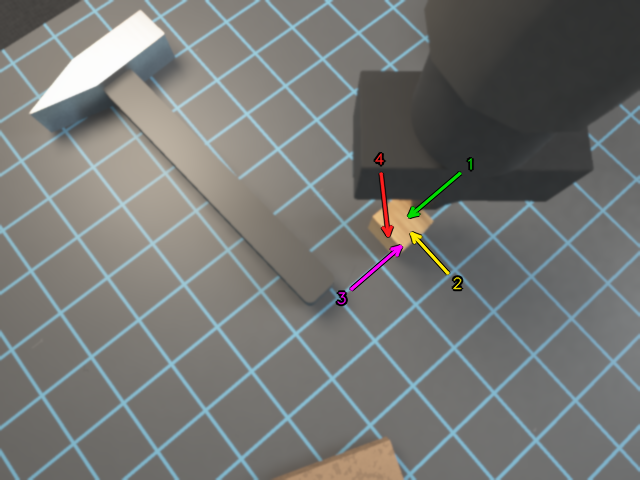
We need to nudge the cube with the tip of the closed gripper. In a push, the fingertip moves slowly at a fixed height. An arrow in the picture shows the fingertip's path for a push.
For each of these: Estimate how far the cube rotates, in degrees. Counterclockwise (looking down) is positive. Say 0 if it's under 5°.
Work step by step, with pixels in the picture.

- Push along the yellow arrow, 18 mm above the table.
Center of mass: (399, 224)
Path: (447, 273) to (412, 233)
The line of the push goes through the center of mass.
That leaves almost no lever to turn it.
Answer: 0
